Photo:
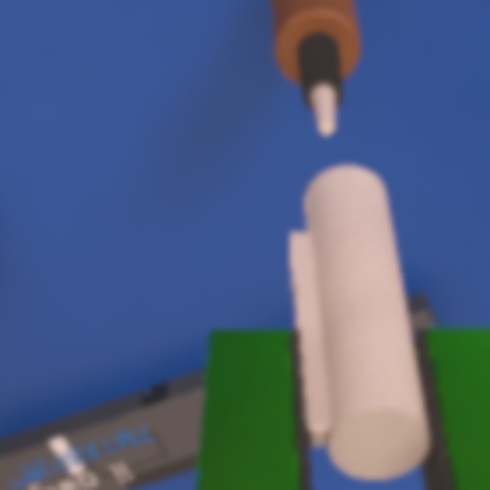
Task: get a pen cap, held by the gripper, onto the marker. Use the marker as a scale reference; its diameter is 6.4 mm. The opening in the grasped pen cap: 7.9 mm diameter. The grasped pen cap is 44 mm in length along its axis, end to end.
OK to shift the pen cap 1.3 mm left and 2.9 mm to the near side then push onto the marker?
Not yet. Swing the pen cap's rear end 2 deg to the near side, pivoting on its leading end. Then make that move, and slide it straight on.
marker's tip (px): (326, 127)
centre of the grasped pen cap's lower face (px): (345, 198)
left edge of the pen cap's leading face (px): (304, 204)
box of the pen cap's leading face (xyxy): [304, 165, 385, 231]
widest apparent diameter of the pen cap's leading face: 82 px
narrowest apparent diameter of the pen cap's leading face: 66 px
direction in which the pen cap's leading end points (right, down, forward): [-0.03, -0.65, 0.76]
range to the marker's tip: 18.7 cm
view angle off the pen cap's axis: 35 deg
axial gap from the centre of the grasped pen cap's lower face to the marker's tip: 13.5 mm
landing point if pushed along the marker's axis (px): (338, 145)
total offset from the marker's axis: 3.1 mm
